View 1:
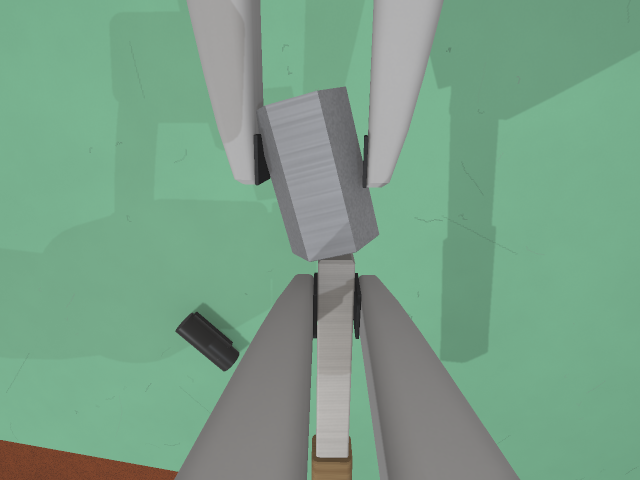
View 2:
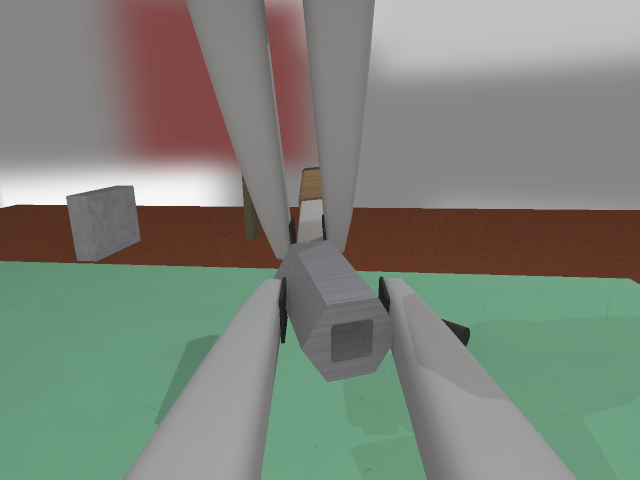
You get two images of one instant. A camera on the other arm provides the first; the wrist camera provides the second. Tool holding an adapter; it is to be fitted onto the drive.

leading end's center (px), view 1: (335, 244)
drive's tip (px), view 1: (336, 255)
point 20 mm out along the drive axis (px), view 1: (337, 198)
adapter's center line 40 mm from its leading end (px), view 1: (305, 128)
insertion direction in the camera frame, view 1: [-0.01, 0.96, 0.27]
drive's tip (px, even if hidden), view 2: (311, 271)
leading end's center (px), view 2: (311, 272)
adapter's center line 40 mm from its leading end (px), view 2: (342, 325)
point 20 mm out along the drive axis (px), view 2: (310, 295)
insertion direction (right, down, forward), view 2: [-0.01, -0.38, 0.93]
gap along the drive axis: 4 mm
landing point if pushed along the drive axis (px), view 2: (311, 267)
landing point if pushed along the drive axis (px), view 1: (335, 256)
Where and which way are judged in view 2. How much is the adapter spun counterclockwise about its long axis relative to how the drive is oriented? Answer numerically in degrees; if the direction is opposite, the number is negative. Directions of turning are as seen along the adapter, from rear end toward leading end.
-5.5
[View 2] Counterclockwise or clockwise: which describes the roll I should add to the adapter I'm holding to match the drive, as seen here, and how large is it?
Counterclockwise, 5.5°.
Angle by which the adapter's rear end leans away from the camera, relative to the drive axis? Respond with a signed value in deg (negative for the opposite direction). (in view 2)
-1.9
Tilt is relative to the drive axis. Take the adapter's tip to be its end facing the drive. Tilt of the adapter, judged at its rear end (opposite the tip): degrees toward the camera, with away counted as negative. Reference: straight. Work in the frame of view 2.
1.9°
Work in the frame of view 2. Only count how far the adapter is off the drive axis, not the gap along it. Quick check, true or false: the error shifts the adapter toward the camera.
True
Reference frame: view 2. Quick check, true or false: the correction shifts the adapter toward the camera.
False
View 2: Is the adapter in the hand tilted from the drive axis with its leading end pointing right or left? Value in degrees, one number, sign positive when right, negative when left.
-14.9
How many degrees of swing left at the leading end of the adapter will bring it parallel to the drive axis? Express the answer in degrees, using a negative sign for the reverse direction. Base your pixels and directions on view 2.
-14.9
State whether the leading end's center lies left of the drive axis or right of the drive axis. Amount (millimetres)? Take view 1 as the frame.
0 mm
